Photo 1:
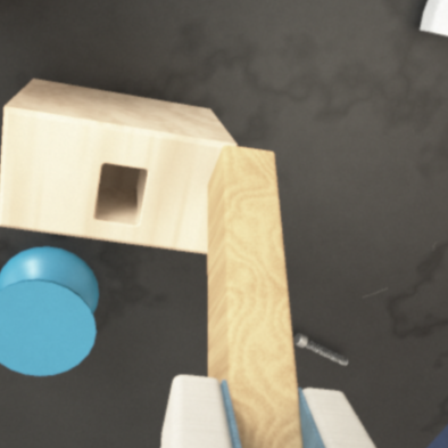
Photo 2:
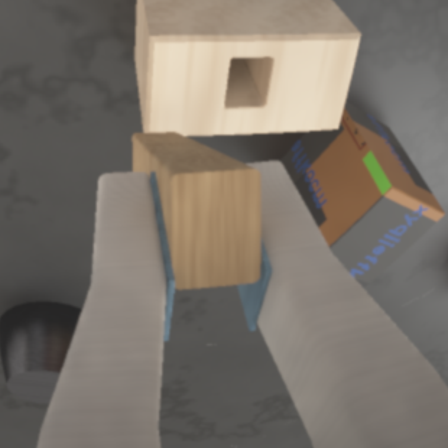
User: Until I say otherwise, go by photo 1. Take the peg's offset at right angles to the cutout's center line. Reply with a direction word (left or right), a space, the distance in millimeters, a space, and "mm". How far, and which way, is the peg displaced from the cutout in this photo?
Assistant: right 34.7 mm
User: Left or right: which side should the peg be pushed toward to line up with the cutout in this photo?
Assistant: left
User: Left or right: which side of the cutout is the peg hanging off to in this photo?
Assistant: right
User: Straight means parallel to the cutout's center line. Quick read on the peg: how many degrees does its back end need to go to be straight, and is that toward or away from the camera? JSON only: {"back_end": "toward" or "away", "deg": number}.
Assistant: {"back_end": "toward", "deg": 30}
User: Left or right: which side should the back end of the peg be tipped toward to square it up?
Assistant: Right
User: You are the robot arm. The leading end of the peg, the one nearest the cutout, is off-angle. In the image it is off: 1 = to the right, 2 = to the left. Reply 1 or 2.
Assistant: 1
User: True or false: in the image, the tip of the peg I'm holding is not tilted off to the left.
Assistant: True
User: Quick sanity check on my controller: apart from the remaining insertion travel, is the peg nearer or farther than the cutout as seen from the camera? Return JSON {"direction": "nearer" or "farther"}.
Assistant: {"direction": "nearer"}
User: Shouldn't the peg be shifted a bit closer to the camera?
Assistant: No
